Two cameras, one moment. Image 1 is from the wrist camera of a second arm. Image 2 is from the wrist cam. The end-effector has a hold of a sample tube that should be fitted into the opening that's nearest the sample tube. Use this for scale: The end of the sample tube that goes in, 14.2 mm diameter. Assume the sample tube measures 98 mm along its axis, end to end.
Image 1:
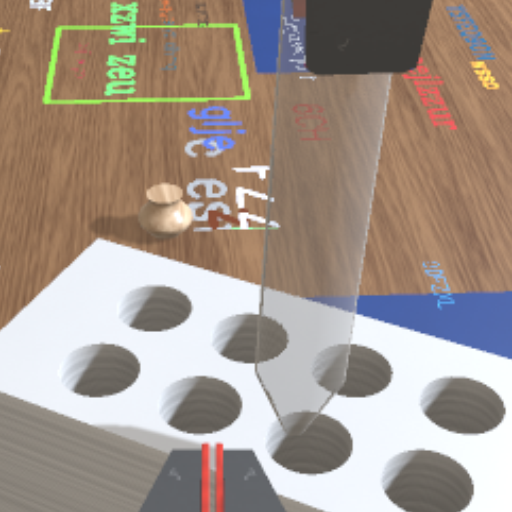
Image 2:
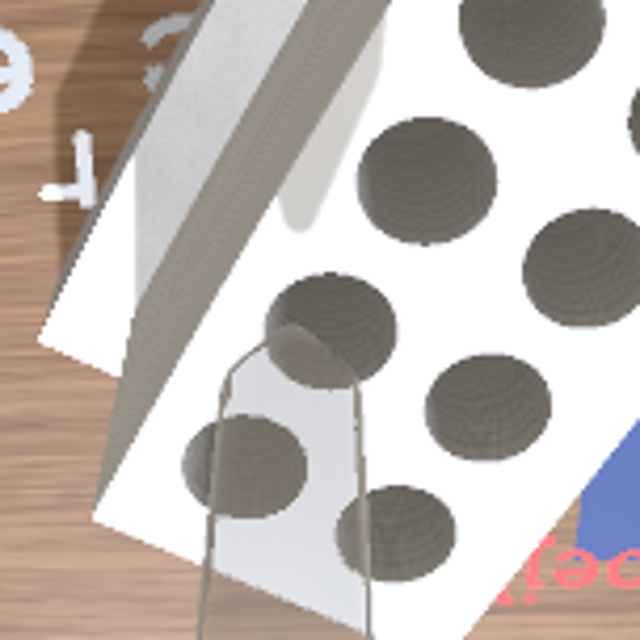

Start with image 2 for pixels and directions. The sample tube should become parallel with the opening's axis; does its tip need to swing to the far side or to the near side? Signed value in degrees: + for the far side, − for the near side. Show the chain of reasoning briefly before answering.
Tip at (292, 338)
30 mm back along its center line: (288, 505)
If it were straight, that would be at (291, 499)
The difference has a component of 6.8 px to the far side
At about 9.1 px/mm, that's 6.8 / 9.1 = 0.7 mm
Its back end leans asin(0.7 / 30) = 1° that way, so its tip points to the near side
Final answer: 1
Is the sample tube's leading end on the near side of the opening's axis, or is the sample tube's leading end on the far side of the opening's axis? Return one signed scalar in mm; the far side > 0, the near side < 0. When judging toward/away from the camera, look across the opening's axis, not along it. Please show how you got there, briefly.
Image 2: tip at (292, 338), opening at (330, 332)
Image 1: tip at (293, 428), opening at (308, 441)
Let g be the gap along the axis, d the offset away from image 2's camera, and s the offset to the right in image 2
s ≈ -4.2 mm
In image 2 it looks 0.4 mm out along the axis: 0.48 g + 0.88 d + 0.02 s = 0.4
In image 1 it looks 2.0 mm out along the axis: 0.71 g + 0.14 d + 0.69 s = 2.0
Solving: g = 7.6 mm, d = -3.6 mm
Final answer: -3.6
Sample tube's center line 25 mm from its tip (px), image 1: (307, 308)
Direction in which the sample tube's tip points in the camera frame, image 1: [-0.03, 0.77, 0.64]
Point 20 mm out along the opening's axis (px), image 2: (334, 426)
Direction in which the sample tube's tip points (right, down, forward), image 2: [0.02, -0.66, 0.75]
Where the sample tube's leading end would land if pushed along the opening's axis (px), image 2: (292, 306)
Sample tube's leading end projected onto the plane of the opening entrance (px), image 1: (291, 460)
